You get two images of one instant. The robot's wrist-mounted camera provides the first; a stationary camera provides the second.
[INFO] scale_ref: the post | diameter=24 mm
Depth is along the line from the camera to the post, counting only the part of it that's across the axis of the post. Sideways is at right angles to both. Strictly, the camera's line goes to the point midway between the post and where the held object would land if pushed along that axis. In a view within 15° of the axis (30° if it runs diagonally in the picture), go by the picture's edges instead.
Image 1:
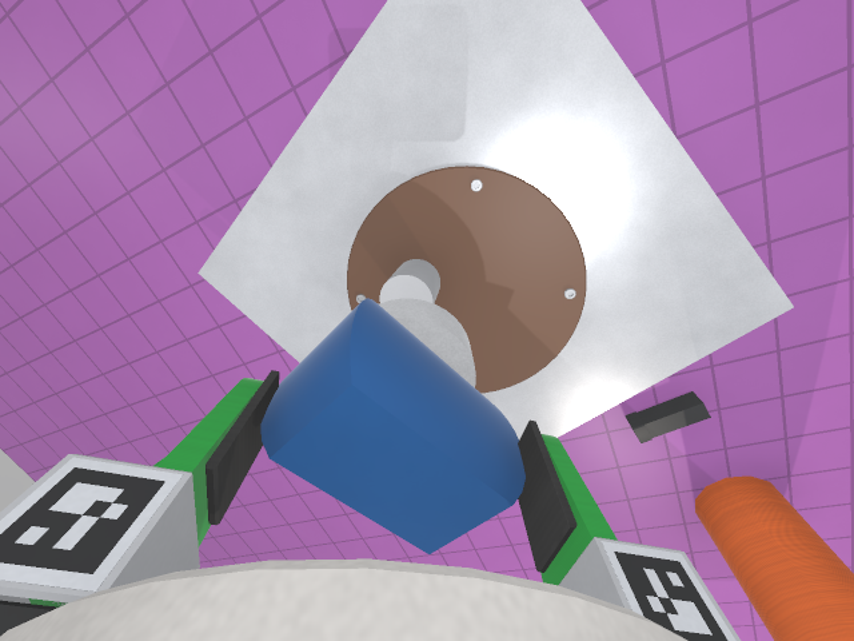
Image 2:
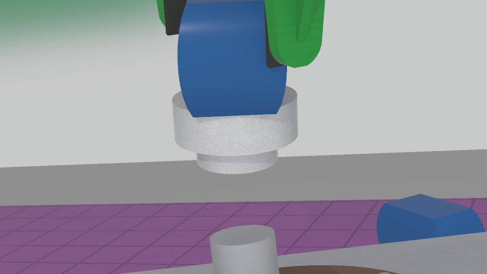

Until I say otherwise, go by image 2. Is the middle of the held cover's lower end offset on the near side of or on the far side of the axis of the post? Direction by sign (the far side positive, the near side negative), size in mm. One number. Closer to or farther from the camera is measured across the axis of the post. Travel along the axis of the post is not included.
-9

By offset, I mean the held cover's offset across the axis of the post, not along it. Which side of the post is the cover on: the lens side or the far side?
the lens side

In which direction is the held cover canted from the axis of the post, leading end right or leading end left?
Left

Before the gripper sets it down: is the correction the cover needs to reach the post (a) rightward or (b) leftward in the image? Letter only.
b

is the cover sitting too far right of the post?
yes

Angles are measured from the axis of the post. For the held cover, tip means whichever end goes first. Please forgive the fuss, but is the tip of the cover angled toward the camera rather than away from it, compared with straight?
No

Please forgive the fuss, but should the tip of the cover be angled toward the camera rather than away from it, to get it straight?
Yes

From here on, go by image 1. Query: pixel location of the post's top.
(406, 301)

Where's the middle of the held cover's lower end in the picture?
(409, 342)

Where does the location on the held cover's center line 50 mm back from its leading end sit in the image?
(399, 449)

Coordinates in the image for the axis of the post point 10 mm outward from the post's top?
(401, 309)

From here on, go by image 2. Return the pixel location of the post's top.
(241, 234)

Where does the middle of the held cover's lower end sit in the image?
(237, 160)

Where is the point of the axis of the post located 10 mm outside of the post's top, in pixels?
(238, 208)

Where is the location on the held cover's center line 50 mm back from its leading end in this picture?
(231, 18)

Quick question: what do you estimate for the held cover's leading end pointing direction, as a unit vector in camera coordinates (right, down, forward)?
[0.04, 0.95, 0.31]

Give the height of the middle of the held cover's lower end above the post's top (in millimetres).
30 mm

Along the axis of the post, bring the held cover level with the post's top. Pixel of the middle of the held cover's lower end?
(247, 241)

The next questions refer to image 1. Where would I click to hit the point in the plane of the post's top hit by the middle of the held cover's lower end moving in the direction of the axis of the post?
(422, 312)
